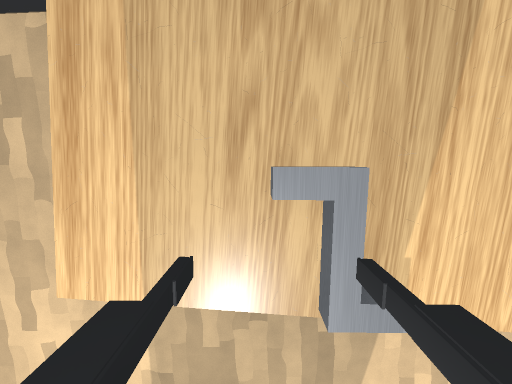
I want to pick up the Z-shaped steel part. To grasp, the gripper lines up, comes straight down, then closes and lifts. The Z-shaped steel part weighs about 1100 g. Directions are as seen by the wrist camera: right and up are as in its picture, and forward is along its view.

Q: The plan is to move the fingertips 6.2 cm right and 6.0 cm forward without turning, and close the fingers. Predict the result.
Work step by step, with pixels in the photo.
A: Open fingertips: [286, 243] and [398, 244]
Their height above the table: 0.6 cm
Way in: clear.
The fingers overlap it by 2.2 cm from their tips.
Width at the pads: 2.3 cm
Once gripped, the pads press on it head-on.
Weight: about 1100 g
Center of mass: [341, 246], 0.1 cm horizontally from the middle of where it's gripped
The pads can hold that.
Answer: It's held firmly, and lifts cleanly.
